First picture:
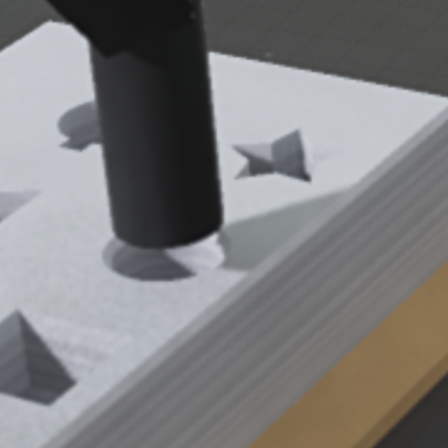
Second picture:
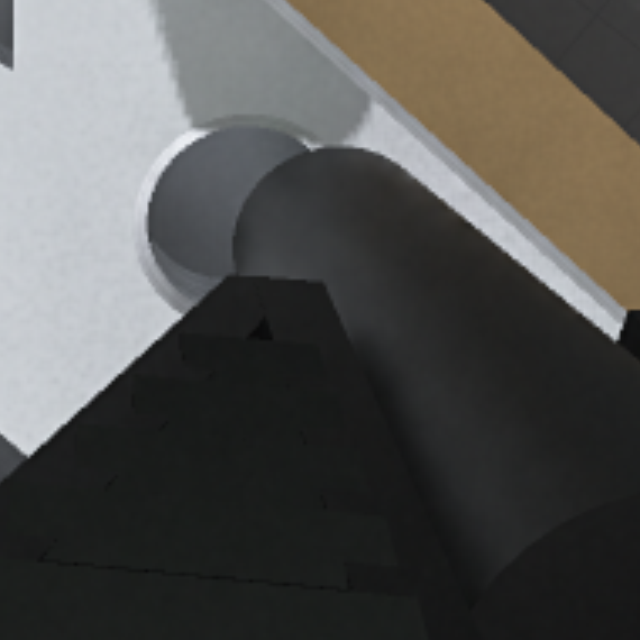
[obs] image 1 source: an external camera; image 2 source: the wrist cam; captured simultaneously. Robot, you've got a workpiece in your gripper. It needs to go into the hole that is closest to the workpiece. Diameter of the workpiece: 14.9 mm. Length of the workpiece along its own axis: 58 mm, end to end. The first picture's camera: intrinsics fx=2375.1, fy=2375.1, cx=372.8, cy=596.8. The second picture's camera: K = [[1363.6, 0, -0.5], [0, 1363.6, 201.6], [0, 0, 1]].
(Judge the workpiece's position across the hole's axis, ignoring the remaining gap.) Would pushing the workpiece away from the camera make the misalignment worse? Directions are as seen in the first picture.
No
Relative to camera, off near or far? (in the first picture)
Near
